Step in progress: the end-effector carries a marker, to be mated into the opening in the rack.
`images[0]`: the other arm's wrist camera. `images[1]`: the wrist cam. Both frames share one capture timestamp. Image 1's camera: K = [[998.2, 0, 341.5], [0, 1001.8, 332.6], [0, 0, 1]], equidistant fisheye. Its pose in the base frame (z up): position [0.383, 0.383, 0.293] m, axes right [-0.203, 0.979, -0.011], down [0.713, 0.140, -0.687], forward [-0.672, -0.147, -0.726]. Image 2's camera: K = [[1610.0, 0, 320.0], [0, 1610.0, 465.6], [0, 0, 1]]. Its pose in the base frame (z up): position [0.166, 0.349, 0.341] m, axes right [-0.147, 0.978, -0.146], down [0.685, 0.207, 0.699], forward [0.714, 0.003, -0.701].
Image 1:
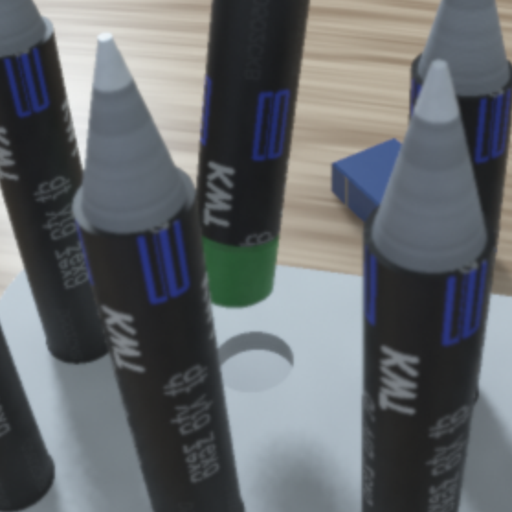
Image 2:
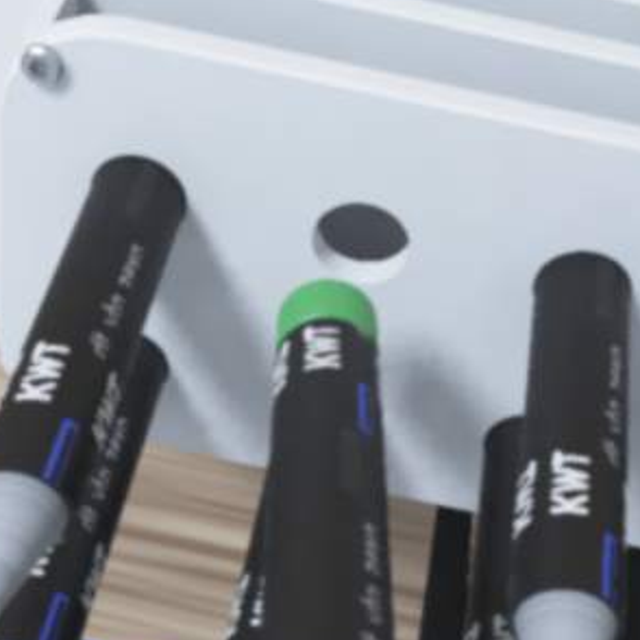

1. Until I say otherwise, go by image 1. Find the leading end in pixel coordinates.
[231, 288]
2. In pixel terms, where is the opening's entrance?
[253, 361]
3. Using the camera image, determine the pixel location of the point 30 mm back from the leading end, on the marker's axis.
[251, 87]
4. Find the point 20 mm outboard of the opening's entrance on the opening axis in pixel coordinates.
[242, 262]
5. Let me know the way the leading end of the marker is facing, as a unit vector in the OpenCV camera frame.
[-0.14, 0.81, 0.57]
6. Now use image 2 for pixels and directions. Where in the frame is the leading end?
[327, 320]
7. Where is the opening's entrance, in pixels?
[360, 243]
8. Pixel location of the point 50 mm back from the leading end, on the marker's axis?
[327, 578]
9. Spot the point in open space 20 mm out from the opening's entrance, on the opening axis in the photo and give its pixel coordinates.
[338, 348]
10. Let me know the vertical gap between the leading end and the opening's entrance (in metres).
0.0151 m
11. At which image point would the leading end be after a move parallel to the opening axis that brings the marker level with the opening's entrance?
[344, 242]
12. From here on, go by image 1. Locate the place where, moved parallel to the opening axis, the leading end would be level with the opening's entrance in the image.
[240, 361]
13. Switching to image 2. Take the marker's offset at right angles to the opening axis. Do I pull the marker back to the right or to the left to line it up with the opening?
right
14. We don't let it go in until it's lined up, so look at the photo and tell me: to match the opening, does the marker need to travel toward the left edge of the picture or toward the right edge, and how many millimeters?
Toward the right edge, 1.9 mm
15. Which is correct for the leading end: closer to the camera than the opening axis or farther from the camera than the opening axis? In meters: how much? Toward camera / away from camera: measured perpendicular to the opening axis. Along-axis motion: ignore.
farther, 0.0004 m
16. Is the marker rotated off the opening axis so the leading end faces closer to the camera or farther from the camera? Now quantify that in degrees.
farther, 13 degrees
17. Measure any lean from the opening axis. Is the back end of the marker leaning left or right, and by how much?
Right, 6°
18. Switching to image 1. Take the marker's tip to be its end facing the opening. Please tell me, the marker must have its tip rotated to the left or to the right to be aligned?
To the right.
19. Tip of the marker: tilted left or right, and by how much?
Left by 10°
